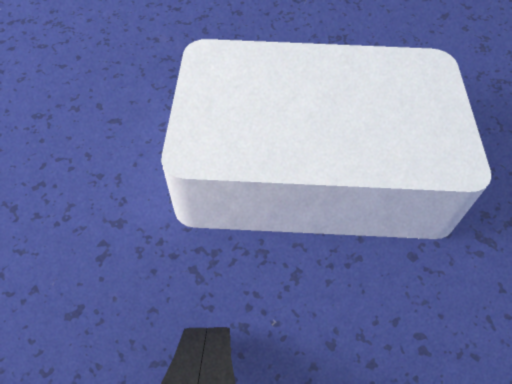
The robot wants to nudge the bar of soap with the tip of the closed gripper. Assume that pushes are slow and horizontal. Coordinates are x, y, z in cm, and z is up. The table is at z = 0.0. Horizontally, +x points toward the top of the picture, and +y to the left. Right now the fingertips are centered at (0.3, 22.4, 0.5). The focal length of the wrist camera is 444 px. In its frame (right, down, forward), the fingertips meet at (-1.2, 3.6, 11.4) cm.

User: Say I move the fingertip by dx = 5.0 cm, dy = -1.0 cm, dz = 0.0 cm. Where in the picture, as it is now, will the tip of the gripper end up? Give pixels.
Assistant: (247, 175)

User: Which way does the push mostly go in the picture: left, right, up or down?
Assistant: up

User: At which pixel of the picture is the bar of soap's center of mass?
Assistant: (316, 135)

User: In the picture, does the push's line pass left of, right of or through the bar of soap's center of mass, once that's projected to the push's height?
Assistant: Left of it

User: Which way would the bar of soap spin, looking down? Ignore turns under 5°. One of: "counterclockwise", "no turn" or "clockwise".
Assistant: clockwise
